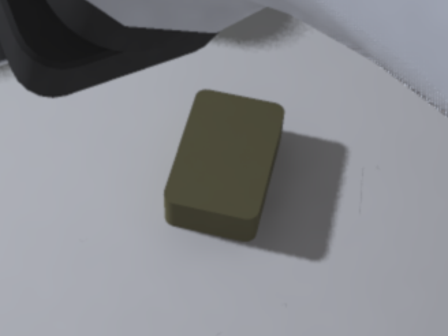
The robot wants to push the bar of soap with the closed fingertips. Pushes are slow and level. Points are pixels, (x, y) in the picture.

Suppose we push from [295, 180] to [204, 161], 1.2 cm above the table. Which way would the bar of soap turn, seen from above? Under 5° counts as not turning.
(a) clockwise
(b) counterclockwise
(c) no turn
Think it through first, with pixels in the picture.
In the picture, it goes mostly left.
The center of mass is at [225, 163].
The push's line passes through the center of mass.
Pushing left, through the center of mass, slides it with almost no turn.
Answer: c
